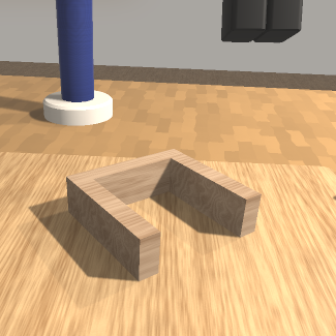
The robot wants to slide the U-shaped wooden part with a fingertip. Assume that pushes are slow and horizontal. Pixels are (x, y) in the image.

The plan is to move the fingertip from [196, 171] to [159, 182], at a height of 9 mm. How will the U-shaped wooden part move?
It slides, and turns counterclockwise by about 15° (seen from above).
